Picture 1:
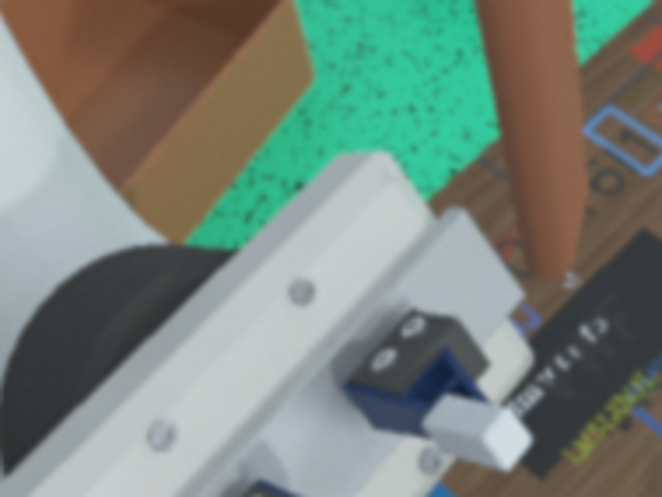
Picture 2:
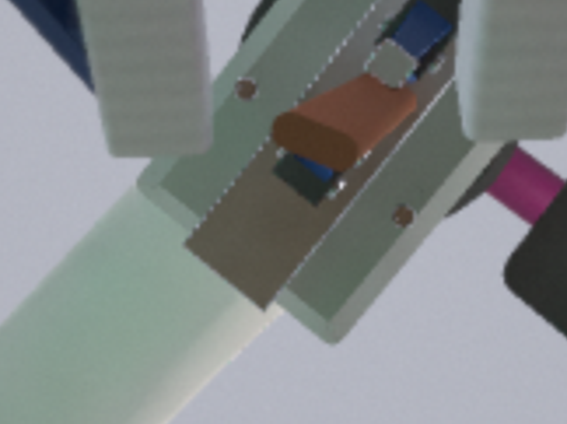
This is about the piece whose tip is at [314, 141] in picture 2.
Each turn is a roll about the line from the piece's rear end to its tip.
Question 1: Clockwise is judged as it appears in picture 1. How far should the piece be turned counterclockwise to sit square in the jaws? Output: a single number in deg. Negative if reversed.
17
